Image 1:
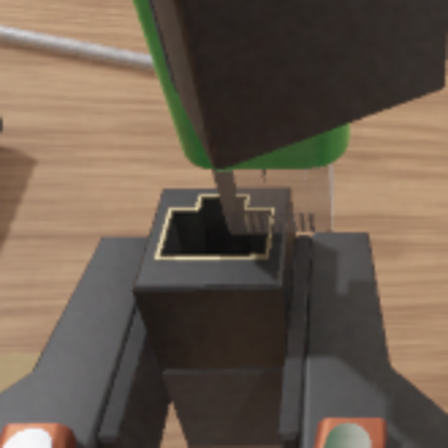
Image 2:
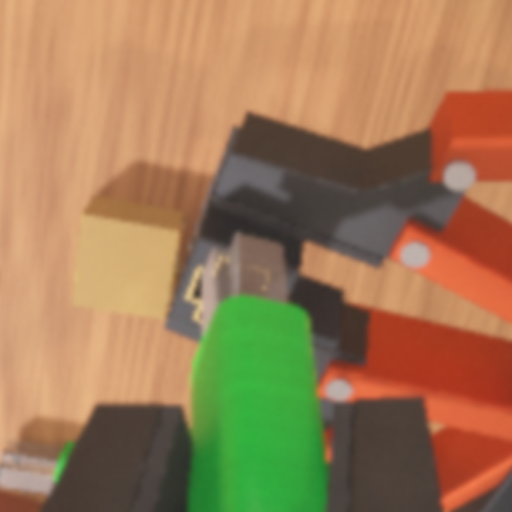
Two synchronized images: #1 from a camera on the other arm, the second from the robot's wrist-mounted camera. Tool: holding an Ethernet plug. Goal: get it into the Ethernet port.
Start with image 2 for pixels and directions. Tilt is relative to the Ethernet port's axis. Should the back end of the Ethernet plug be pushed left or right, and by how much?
Left, 10°

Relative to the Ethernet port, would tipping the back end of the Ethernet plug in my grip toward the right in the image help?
No

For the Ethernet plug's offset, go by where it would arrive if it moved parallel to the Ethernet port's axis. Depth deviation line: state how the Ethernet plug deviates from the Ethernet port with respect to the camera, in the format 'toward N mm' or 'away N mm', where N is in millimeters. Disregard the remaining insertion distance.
toward 8 mm

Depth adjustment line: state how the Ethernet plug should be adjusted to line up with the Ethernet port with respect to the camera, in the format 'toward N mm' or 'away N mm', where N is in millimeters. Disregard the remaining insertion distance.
away 8 mm

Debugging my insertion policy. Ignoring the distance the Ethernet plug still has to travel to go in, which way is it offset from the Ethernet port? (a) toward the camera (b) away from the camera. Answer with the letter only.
a

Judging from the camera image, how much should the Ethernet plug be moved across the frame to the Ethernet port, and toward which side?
1 mm toward the left

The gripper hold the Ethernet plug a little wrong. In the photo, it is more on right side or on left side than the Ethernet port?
Right side

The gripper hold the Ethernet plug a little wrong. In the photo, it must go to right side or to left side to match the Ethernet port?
Left side

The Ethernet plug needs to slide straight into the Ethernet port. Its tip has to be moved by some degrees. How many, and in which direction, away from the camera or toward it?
2 degrees, away from the camera.

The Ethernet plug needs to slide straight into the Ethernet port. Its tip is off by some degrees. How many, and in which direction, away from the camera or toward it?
2 degrees, toward the camera.

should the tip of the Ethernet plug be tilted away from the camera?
yes
